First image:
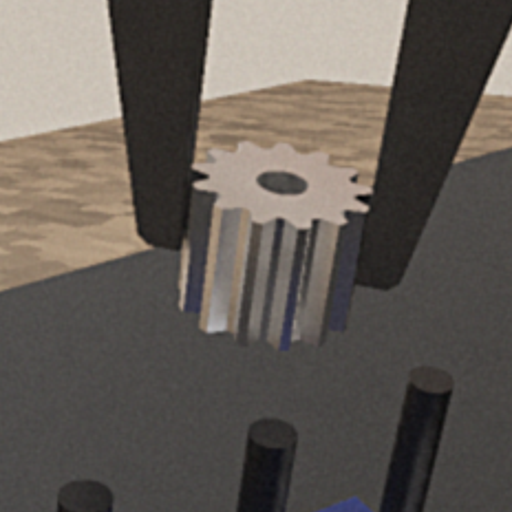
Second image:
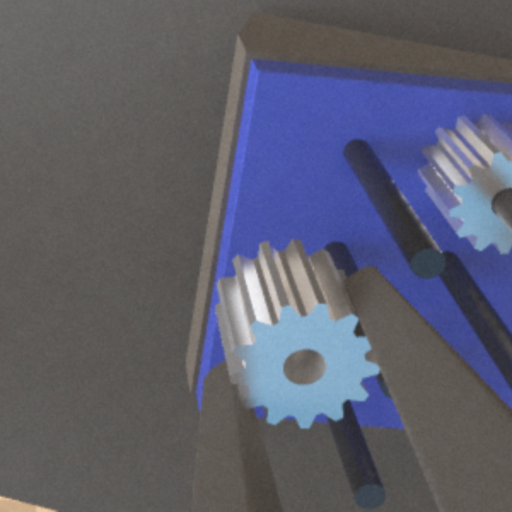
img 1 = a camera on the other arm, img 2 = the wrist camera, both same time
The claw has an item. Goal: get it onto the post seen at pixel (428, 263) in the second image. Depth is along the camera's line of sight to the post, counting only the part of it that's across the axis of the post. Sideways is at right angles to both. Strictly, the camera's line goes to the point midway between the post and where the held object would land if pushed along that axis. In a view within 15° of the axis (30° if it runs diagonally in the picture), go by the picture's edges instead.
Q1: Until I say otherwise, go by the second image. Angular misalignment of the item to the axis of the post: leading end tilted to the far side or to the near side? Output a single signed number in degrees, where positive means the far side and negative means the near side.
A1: 0
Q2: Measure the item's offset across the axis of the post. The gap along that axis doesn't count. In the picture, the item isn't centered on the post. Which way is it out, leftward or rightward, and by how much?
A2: Leftward, 29.5 mm
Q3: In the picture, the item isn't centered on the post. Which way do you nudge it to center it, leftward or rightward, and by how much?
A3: Rightward, 29.5 mm
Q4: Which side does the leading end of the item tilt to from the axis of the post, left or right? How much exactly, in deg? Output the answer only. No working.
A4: 0°
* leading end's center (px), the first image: (264, 302)
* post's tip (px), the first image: (431, 379)
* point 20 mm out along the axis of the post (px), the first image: (458, 264)
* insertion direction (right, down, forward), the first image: [-0.16, 0.80, 0.58]
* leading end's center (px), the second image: (281, 297)
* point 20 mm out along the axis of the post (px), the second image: (468, 326)
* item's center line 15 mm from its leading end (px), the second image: (297, 345)
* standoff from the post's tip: 0.1 mm
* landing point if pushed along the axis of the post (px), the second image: (281, 297)
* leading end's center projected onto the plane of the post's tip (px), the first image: (264, 303)
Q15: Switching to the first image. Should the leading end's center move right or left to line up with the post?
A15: right
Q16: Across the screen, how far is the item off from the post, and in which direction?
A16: 27.4 mm to the left
